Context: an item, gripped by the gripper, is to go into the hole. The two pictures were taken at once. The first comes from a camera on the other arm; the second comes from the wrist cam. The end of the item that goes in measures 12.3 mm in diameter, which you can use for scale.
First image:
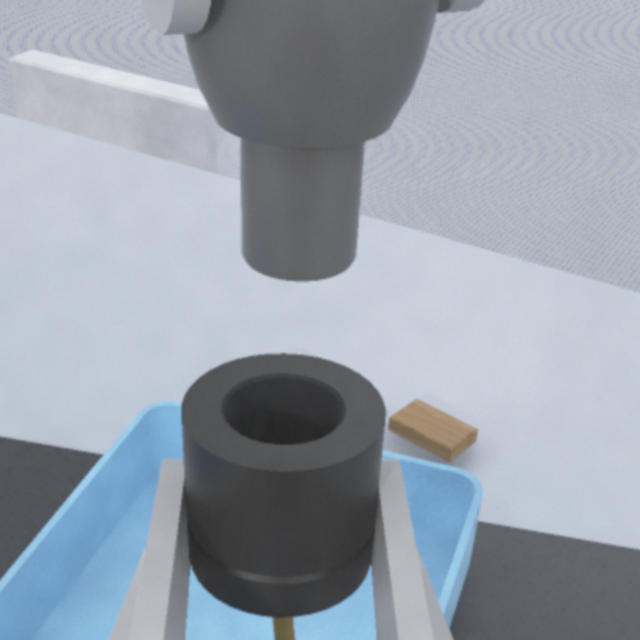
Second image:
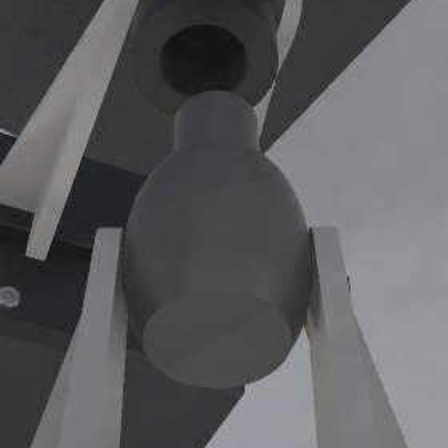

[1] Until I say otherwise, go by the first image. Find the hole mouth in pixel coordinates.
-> [283, 407]
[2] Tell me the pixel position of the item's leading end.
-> [298, 255]
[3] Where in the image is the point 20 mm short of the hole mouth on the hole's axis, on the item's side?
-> [287, 249]
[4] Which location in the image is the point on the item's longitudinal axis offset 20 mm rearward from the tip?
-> [305, 60]
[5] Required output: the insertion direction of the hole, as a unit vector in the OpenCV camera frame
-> [-0.02, 0.78, 0.62]
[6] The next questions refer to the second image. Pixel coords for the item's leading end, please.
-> [216, 123]
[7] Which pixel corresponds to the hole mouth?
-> [203, 63]
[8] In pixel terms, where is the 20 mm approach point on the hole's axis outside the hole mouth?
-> [202, 139]
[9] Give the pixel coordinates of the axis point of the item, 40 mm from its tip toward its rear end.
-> [217, 329]
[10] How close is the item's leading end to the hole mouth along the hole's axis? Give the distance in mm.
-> 18 mm
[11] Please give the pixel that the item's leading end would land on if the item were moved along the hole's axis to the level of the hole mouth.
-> [216, 54]
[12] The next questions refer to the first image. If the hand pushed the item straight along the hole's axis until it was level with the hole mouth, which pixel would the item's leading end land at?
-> [294, 396]
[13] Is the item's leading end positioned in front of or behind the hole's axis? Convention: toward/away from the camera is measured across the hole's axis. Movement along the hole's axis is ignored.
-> Behind
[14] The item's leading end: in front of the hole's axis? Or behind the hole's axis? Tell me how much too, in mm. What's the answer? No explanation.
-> Behind, 2 mm
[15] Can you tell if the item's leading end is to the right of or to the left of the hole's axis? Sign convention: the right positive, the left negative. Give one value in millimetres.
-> +1
